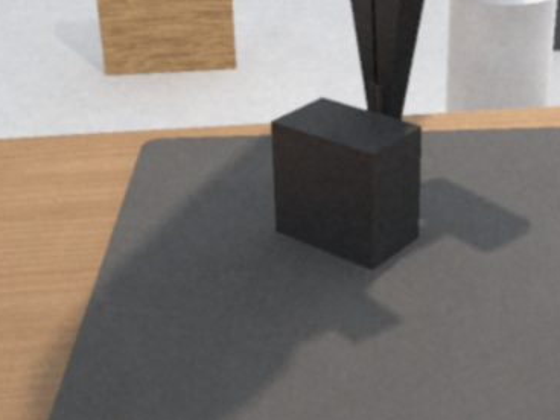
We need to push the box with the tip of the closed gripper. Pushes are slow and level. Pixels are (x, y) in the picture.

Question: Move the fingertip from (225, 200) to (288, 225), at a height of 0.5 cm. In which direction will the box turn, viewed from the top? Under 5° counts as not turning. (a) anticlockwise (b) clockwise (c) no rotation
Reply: a
